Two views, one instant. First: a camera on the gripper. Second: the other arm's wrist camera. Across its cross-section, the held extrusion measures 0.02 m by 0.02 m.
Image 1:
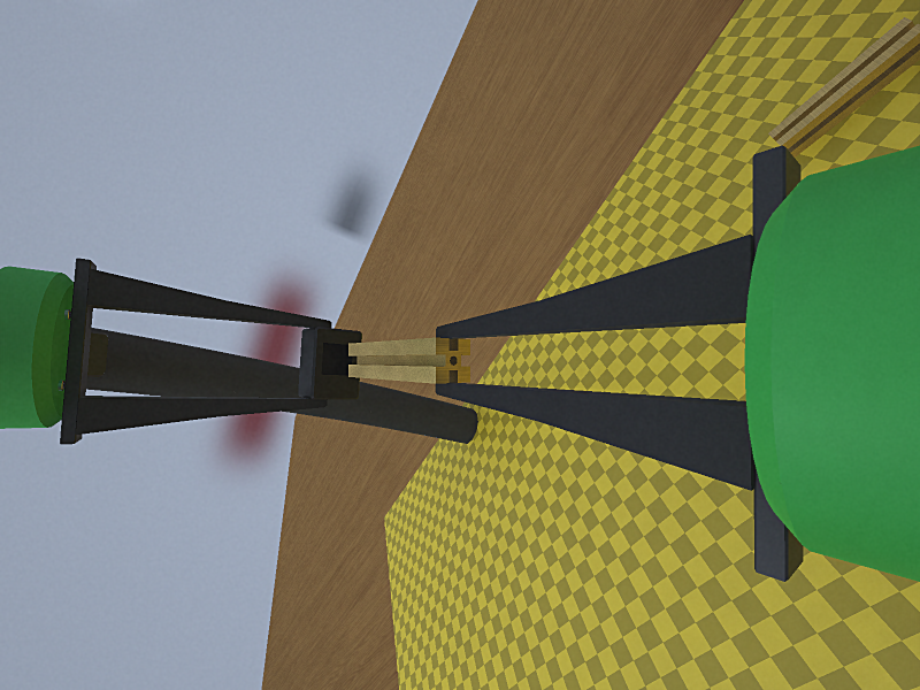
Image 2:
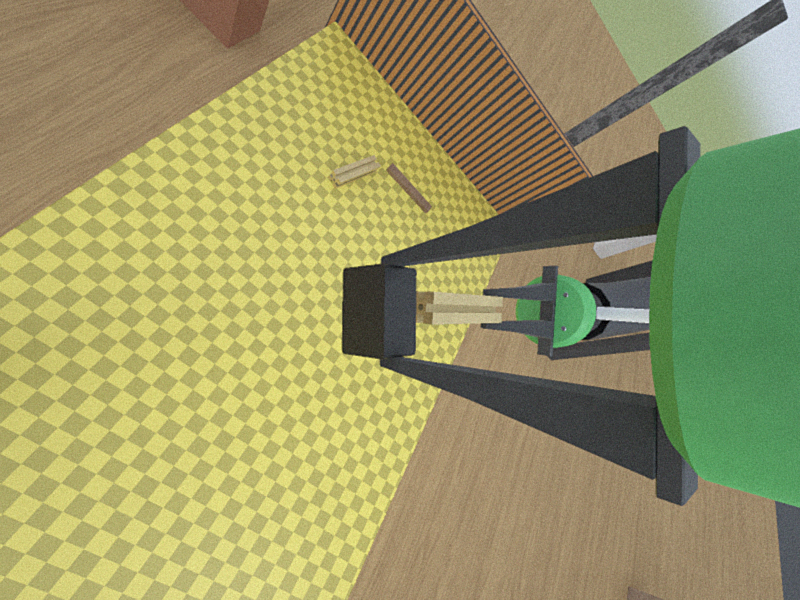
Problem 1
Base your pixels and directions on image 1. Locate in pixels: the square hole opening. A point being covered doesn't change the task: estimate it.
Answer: (337, 359)

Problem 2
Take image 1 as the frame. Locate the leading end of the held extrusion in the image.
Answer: (363, 360)

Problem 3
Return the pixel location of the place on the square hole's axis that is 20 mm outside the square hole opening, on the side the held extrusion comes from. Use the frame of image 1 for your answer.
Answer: (351, 359)

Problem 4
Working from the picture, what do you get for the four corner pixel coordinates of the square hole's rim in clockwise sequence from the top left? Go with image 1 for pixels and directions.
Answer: (323, 342), (353, 345), (351, 375), (321, 374)

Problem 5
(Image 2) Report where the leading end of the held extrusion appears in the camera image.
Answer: (420, 307)

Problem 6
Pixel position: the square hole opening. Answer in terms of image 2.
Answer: (396, 306)

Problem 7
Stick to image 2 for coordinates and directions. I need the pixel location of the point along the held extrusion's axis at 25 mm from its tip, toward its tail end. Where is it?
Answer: (444, 307)

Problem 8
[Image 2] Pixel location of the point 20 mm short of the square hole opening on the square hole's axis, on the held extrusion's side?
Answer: (419, 306)

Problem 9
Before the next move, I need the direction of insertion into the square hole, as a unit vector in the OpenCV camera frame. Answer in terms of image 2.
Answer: [-0.70, -0.01, -0.72]

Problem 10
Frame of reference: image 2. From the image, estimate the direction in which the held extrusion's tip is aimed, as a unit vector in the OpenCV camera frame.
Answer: [-0.70, -0.01, -0.72]

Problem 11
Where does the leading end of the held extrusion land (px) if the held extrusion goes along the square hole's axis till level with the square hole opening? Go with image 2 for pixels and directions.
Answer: (390, 306)

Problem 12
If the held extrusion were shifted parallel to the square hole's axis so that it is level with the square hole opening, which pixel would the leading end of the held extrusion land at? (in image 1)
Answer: (344, 360)

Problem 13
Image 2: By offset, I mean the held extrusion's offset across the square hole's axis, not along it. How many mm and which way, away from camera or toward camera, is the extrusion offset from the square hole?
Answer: 5.0 mm away from the camera.
